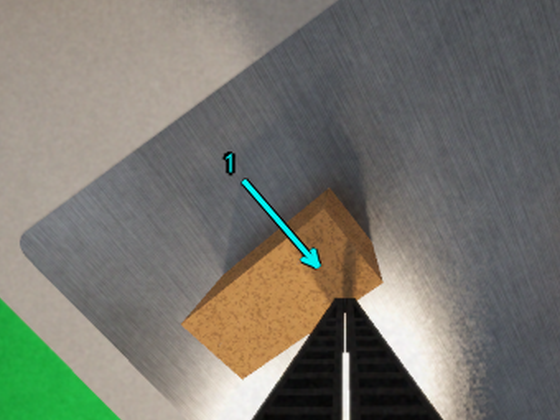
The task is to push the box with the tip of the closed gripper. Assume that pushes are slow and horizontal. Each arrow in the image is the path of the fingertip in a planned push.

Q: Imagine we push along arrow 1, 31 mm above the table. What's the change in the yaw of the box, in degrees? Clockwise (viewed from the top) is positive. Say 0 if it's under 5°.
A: 37
